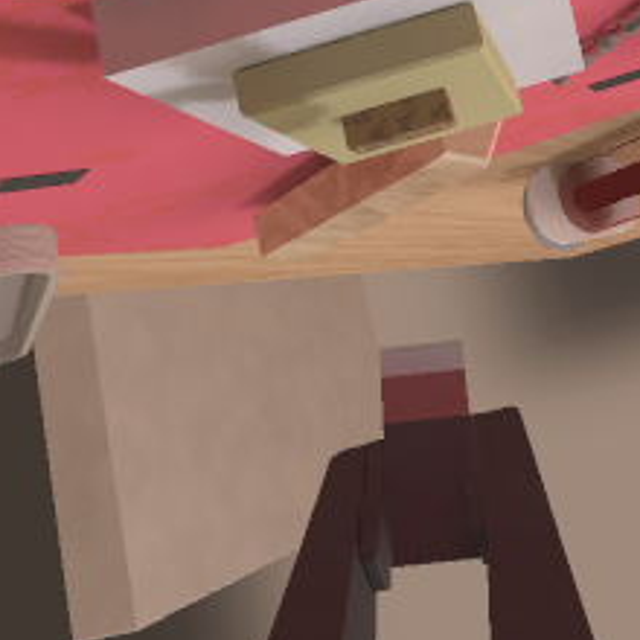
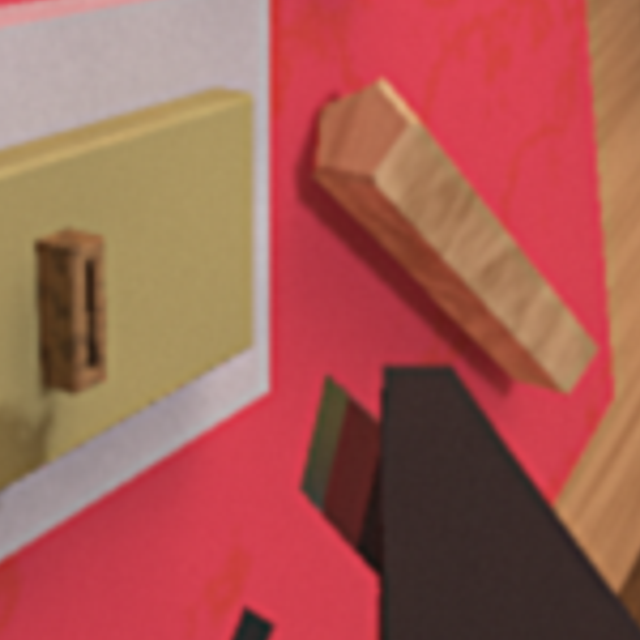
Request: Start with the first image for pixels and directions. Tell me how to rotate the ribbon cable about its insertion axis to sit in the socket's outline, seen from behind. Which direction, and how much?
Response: Counterclockwise, 11 degrees
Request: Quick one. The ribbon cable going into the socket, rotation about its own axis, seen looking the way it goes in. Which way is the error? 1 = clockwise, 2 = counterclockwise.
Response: 1
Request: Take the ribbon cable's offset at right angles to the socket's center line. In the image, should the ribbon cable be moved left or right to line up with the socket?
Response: Right
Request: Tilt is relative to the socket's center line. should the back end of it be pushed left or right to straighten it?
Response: right
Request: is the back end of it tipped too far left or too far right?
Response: left
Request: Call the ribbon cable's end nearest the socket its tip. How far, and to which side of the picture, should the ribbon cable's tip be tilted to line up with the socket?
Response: 8° to the left
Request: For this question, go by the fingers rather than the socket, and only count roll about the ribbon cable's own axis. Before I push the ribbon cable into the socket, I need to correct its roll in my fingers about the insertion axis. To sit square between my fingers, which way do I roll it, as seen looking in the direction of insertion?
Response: Counterclockwise
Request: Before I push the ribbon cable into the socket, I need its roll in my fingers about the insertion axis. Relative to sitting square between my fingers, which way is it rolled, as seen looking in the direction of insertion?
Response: Clockwise
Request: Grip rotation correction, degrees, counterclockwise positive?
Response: +12°
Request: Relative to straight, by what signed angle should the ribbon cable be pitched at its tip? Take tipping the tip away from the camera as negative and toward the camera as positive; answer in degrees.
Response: +30°
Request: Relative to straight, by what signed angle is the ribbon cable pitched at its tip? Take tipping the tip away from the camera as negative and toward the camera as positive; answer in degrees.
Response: -30°
